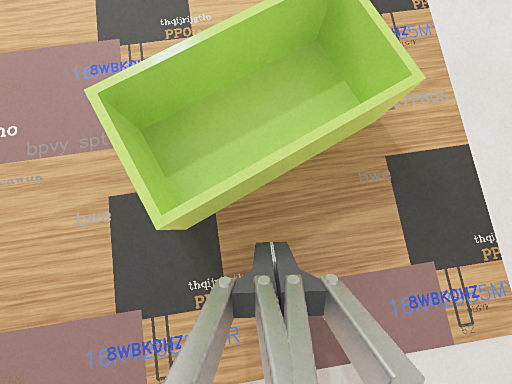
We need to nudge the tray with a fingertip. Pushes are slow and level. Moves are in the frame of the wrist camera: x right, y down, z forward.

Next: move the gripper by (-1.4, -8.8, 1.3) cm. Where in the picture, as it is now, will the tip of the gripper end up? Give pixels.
(246, 95)

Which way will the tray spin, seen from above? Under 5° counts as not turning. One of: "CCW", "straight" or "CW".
CW

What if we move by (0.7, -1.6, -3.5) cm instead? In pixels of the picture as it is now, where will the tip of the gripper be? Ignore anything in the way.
(295, 233)
